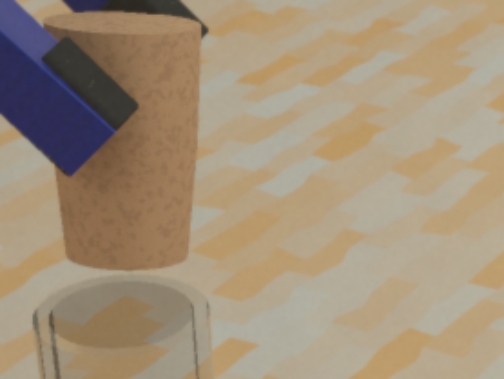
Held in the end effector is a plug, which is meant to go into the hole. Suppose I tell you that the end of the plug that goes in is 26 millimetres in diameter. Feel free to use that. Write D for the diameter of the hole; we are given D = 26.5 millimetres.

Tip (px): (127, 254)
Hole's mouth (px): (121, 313)
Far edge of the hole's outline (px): (118, 281)
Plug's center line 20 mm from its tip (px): (125, 148)
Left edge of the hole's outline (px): (48, 319)
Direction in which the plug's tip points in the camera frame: [-0.06, 0.94, 0.34]
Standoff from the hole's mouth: 9.4 mm
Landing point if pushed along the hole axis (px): (131, 299)
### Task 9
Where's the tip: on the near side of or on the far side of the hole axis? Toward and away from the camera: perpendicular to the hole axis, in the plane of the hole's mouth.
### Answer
Far side
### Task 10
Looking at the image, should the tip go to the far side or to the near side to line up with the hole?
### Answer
Near side
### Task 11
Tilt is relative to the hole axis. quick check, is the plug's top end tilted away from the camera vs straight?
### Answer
yes
